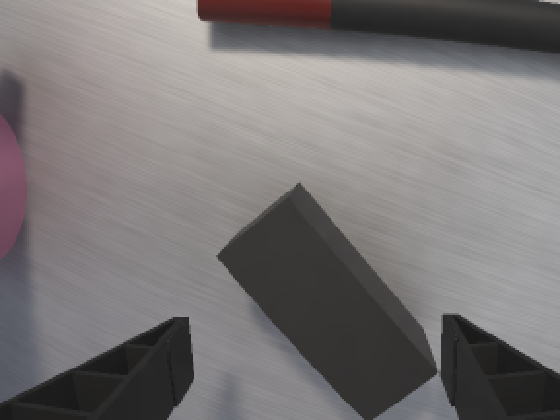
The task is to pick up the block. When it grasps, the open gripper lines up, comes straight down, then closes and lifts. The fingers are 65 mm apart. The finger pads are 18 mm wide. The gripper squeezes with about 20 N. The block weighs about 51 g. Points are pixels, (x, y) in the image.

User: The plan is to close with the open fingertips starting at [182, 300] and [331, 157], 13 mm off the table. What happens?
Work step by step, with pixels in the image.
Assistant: Way in: clear.
The fingers overlap it by 23 mm from their tips.
Width at the pads: 24 mm
Once gripped, the pads press on it head-on.
Weight: about 51 g
Center of mass: [331, 297], 29 mm horizontally from the middle of where it's gripped
The pads can hold that.
Answer: It's held firmly, and lifts cleanly.
